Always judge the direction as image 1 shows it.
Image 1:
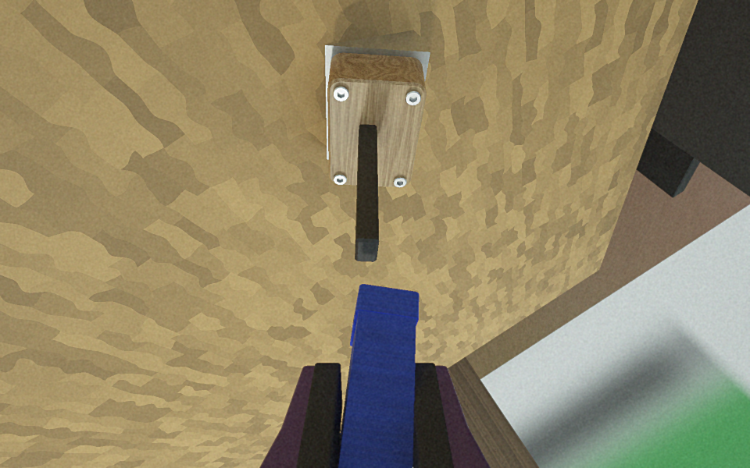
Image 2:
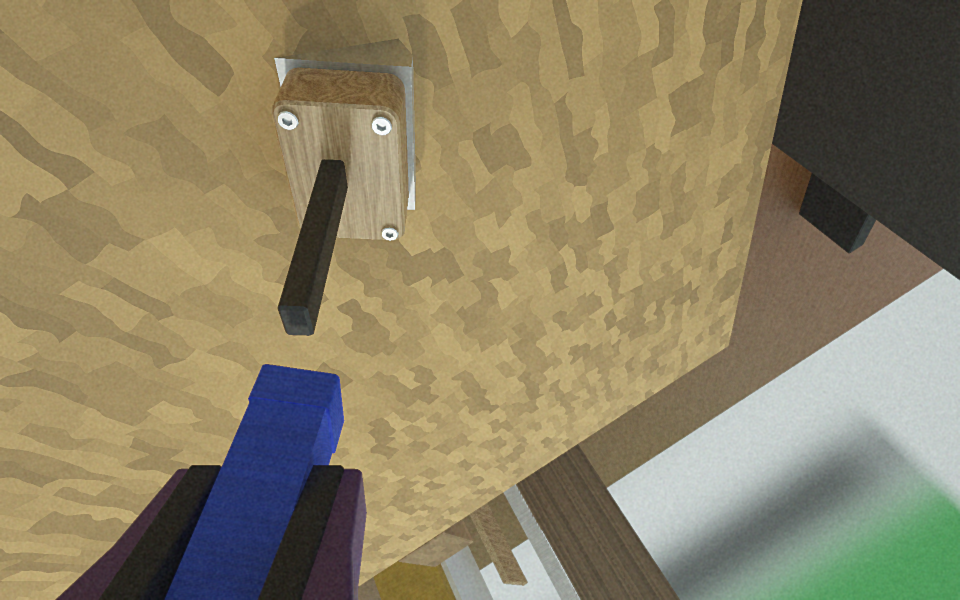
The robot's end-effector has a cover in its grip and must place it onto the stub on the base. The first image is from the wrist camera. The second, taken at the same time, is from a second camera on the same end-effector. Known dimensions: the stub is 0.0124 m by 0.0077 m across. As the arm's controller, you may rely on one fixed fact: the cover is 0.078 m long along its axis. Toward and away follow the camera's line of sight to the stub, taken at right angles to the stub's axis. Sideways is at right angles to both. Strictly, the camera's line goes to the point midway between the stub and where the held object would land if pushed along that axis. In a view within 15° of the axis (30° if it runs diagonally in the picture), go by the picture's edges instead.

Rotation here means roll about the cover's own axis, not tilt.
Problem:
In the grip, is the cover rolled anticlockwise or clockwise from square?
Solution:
Clockwise
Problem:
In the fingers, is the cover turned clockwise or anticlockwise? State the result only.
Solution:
Clockwise
